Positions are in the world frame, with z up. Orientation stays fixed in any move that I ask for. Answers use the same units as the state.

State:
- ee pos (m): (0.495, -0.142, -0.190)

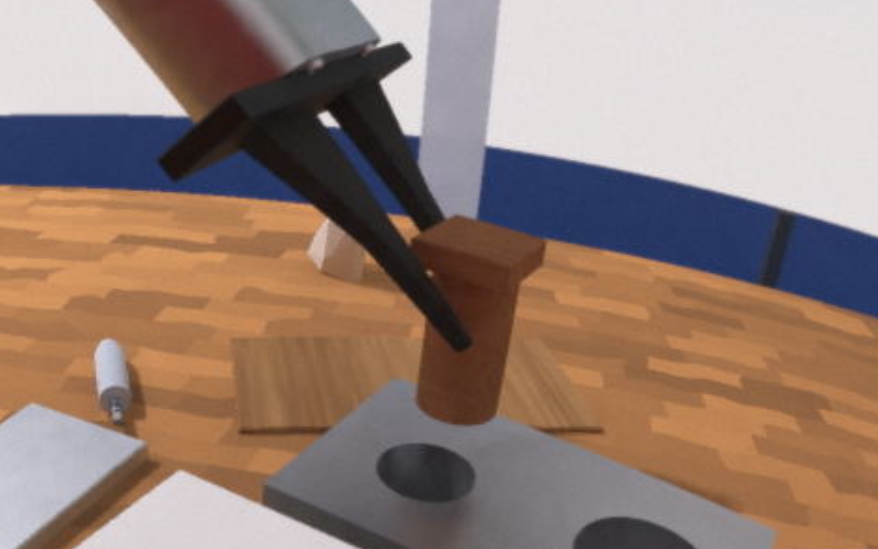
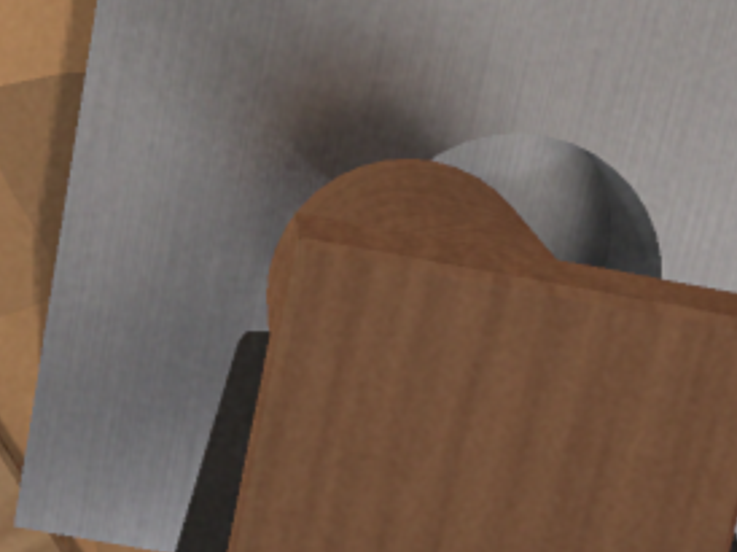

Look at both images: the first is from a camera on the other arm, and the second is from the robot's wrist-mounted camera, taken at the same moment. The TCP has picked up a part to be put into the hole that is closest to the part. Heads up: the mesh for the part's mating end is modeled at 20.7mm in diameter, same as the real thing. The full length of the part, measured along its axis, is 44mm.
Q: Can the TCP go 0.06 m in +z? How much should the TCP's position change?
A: (0.000, 0.000, 0.060)
